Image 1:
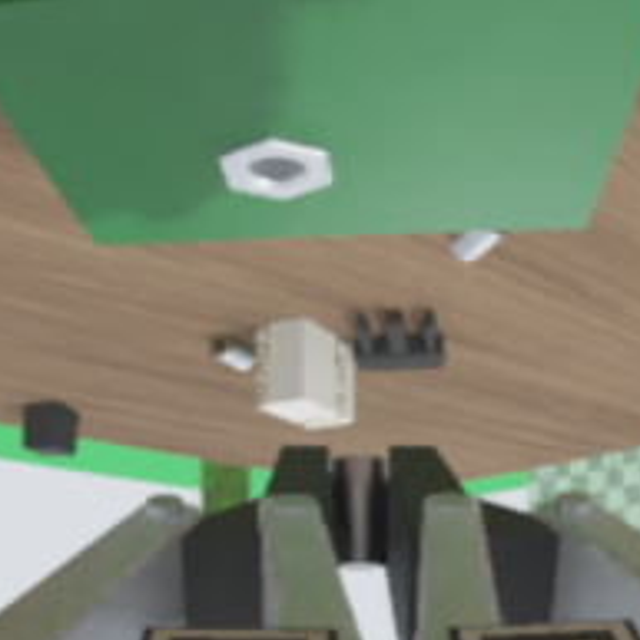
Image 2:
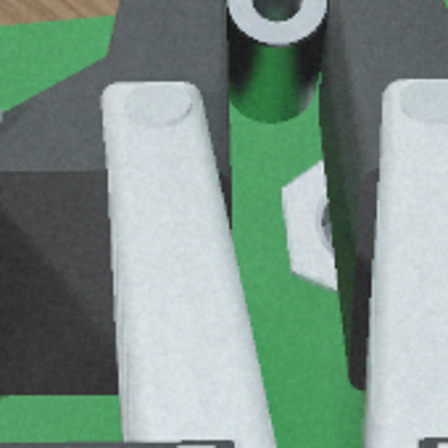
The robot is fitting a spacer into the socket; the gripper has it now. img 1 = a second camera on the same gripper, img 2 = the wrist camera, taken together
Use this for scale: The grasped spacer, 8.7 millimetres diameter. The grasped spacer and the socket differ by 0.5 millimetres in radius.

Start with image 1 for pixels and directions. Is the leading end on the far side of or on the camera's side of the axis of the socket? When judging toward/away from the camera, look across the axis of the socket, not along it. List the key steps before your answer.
Image 1: leading end at (357, 460), socket at (276, 172)
Image 2: leading end at (270, 79), socket at (362, 220)
Let g be the gap along the axis, d the offset away from image 1's camera, and s the offset to the right in image 1
s ≈ 13.0 mm
In image 1 it looks 43.0 mm out along the axis: 0.88 g + 0.48 d - 0.02 s = 43.0
In image 2 it looks 10.3 mm out along the axis: 0.34 g + 0.9 d - 0.27 s = 10.3
Solving: g = 51.4 mm, d = -4.1 mm
Answer: camera's side
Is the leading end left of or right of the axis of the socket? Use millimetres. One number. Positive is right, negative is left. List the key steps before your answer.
Leading end at (357, 460), socket at (276, 172)
Gap along the axis ≈ 51.3 mm
Pushed straight in, it lands at (352, 162)
Its miss has a component of 76.2 px right
Scale that way ≈ 5.85 px/mm
Offset = 76.2 / 5.85 = 13.0 mm
Answer: +13.0
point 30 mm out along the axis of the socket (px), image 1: (274, 336)
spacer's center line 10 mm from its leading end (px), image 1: (358, 525)
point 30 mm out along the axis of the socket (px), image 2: (386, 126)
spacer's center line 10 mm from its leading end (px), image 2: (274, 32)
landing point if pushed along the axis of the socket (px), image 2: (255, 252)
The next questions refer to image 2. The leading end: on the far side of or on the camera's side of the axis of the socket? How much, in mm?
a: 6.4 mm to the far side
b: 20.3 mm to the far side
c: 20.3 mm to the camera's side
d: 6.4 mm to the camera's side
d
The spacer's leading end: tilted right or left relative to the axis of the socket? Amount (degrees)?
0°
